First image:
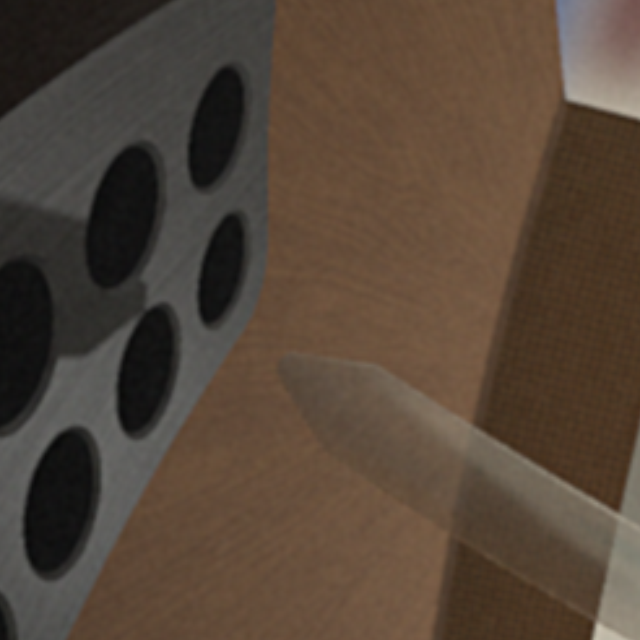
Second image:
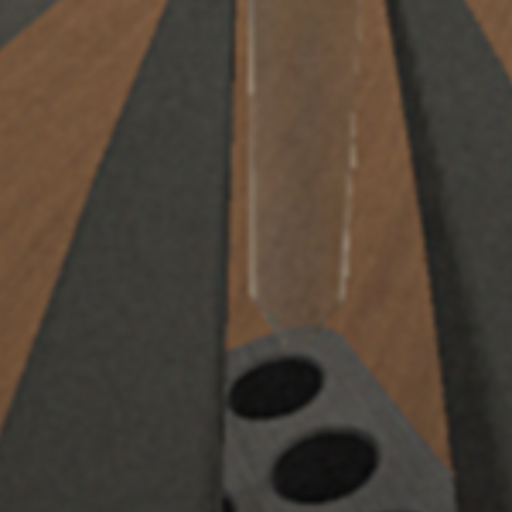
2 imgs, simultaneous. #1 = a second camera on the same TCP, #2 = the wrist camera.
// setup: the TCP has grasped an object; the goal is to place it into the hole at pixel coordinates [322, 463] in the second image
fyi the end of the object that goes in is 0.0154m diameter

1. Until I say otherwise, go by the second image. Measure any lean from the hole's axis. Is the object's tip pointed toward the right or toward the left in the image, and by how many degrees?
Toward the left, 12°
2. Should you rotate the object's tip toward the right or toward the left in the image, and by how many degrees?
Toward the right, 12°
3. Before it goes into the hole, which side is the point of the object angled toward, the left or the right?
It's angled toward the left.
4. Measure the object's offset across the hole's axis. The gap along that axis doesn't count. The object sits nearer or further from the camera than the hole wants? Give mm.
Further, 13 mm.
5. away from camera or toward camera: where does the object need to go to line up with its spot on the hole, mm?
toward camera, 13 mm
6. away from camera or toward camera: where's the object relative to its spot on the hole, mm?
away from camera, 13 mm
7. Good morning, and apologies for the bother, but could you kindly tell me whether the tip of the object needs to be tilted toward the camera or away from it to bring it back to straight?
Toward
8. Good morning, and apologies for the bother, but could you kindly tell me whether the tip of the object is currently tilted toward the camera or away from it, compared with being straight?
Away
